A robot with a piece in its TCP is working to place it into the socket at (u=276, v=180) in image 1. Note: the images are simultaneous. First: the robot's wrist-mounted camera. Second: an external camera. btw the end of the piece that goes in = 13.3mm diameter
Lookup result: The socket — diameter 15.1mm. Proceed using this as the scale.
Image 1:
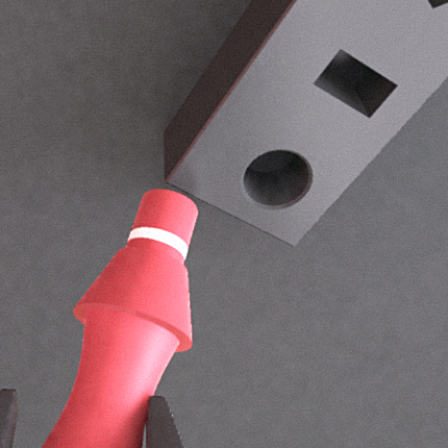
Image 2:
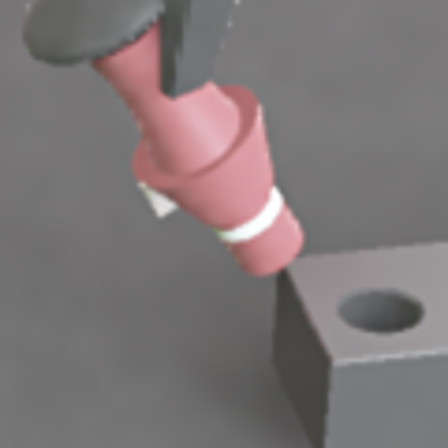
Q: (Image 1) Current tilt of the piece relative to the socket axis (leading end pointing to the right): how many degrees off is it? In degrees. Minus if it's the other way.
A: 20
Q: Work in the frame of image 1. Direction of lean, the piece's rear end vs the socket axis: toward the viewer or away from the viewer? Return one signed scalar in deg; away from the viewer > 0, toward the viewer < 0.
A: 25
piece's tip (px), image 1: (170, 203)
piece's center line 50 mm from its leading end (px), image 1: (105, 414)
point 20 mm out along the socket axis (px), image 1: (289, 232)
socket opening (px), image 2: (380, 309)
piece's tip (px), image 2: (272, 251)
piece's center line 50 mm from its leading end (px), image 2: (145, 63)
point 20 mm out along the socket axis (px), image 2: (388, 217)
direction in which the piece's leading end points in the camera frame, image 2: [0.54, 0.63, 0.56]
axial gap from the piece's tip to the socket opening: 3.4 mm
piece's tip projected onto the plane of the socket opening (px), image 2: (271, 266)
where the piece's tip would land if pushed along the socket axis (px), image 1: (170, 195)
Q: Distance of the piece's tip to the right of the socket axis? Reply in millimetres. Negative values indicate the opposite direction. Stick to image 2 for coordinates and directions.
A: -21.0
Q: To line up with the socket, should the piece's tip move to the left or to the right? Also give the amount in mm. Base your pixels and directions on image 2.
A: right, 21.0 mm
